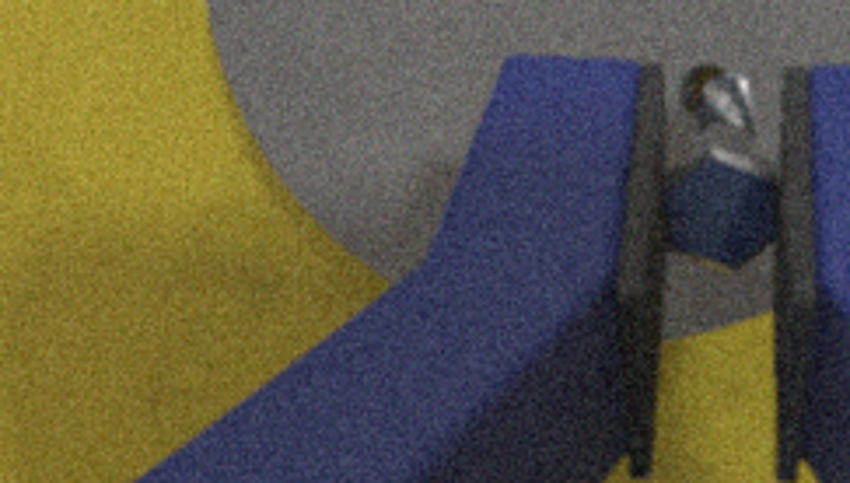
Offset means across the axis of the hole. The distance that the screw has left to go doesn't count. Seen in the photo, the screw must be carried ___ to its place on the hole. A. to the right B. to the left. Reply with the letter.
B
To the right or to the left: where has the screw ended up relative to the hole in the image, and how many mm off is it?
To the right, 2.8 mm
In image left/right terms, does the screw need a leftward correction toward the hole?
Yes
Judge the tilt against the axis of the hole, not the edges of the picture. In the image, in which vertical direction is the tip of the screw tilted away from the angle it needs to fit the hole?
Up
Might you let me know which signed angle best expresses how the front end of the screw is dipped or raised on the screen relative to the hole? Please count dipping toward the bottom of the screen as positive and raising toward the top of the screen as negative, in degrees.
-10°
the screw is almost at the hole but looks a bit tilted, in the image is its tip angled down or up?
its tip is angled up.
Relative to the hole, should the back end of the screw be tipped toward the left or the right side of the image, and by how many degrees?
Toward the left side, 8 degrees
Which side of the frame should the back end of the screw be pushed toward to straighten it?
Left
